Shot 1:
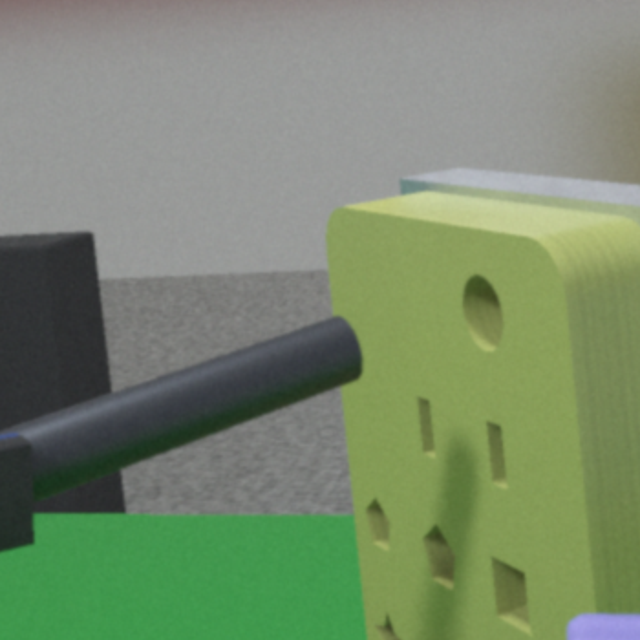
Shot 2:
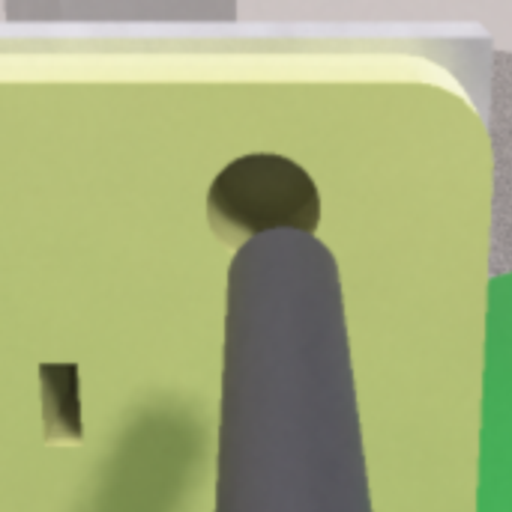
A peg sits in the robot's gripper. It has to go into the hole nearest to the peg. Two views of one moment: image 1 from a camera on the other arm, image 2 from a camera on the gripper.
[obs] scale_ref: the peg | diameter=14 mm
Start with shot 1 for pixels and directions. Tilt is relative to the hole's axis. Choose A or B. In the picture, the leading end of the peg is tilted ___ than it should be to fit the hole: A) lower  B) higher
B
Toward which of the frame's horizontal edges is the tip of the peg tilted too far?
Toward the top edge
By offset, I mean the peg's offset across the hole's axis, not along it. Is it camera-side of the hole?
Yes.
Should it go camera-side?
No.
